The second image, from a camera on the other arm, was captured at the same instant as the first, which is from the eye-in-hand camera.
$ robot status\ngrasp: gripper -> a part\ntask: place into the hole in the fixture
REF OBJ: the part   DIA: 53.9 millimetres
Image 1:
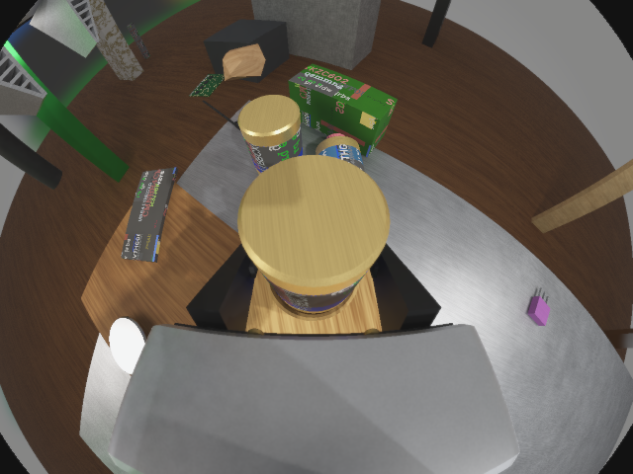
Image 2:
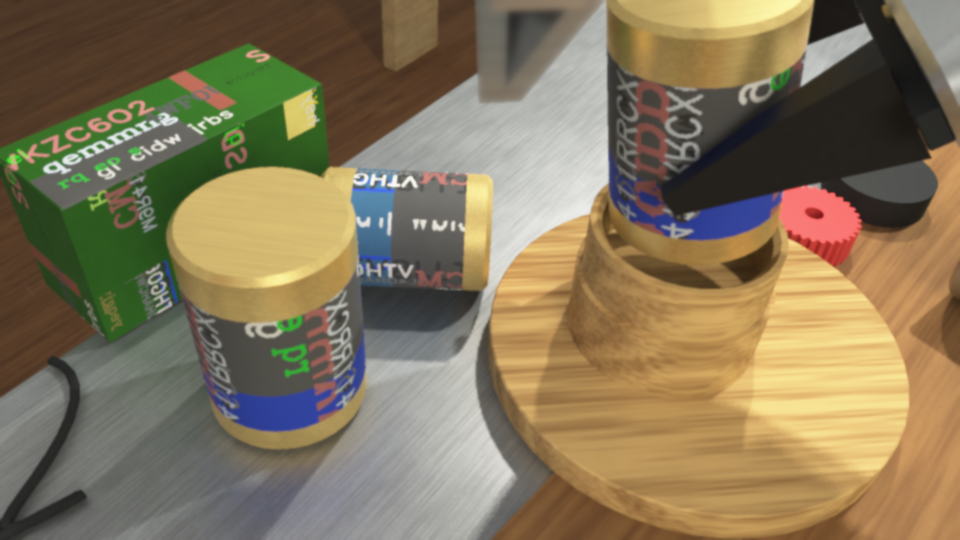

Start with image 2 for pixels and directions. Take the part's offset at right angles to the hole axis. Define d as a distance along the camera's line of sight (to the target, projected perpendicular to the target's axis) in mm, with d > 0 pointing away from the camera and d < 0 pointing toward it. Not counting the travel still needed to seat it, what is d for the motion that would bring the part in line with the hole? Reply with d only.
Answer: -0.9
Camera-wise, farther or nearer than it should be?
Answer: Farther
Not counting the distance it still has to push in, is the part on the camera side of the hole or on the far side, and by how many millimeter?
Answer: On the far side, 0.9 mm.
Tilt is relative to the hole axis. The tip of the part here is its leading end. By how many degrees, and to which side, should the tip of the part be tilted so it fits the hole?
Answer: 9° to the left
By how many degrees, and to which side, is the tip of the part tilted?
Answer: 9° to the right
